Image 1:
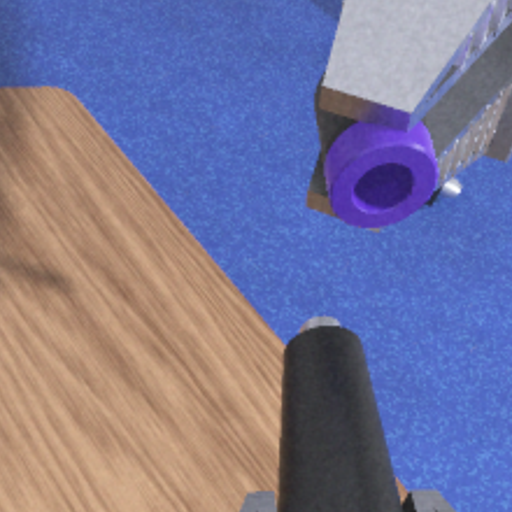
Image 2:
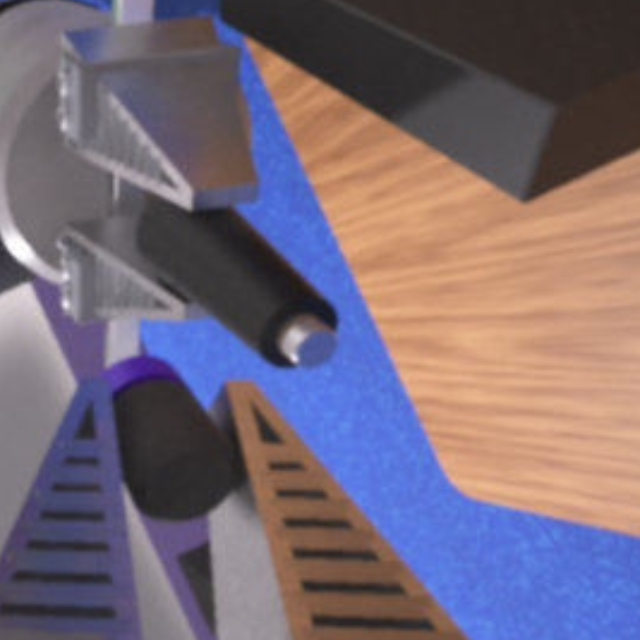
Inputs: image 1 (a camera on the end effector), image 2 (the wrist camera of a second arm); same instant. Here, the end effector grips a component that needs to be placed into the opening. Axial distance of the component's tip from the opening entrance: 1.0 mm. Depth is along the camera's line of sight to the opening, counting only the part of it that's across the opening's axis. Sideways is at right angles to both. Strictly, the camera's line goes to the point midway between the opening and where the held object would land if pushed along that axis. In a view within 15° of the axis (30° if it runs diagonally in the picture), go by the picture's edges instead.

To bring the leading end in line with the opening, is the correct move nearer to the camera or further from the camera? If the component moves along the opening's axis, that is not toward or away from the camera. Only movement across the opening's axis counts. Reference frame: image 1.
nearer
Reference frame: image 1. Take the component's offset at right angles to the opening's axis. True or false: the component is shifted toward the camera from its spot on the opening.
False
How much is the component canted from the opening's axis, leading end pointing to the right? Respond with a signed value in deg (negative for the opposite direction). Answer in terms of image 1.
1
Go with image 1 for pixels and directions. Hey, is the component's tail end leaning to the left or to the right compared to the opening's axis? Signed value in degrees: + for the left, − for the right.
1
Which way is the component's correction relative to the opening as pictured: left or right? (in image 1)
Right
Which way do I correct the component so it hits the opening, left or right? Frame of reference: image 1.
right
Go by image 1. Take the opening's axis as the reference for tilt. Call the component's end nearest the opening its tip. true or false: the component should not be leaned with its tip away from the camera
true
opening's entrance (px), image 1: (383, 189)
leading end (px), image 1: (320, 330)
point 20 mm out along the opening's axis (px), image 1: (404, 292)
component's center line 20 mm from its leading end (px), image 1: (328, 419)
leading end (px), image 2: (316, 349)
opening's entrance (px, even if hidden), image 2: (135, 395)
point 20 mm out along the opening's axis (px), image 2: (101, 339)
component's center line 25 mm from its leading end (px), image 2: (243, 283)
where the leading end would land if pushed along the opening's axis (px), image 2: (319, 352)
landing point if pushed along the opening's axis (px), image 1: (319, 325)
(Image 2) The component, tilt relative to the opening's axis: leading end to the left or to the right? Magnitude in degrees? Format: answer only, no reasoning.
right, 1°
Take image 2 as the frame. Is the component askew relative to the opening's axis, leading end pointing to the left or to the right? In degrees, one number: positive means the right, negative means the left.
1
